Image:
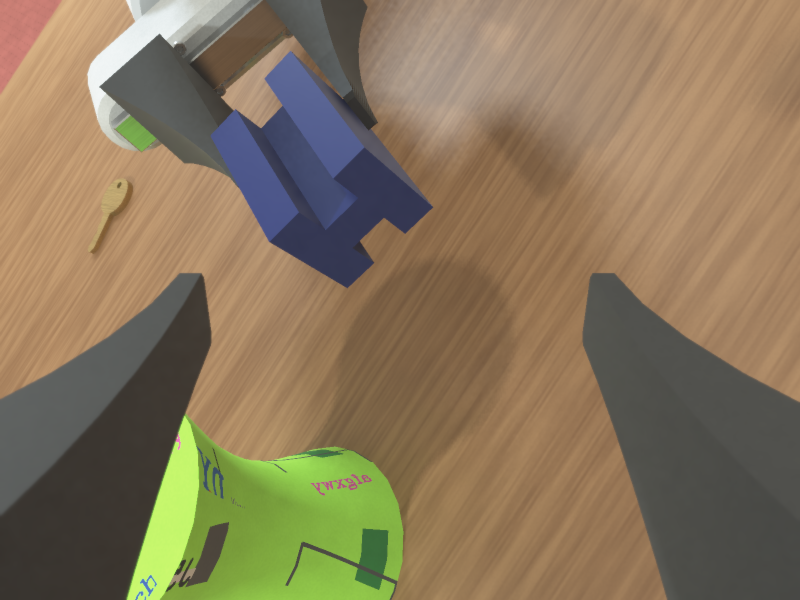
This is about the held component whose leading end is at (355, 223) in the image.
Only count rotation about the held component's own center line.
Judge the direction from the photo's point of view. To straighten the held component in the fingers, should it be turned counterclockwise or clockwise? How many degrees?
clockwise, 7.1°
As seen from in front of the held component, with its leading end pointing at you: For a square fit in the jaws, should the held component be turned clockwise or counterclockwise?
clockwise
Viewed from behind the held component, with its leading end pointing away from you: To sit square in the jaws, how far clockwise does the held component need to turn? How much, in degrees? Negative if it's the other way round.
-7.1
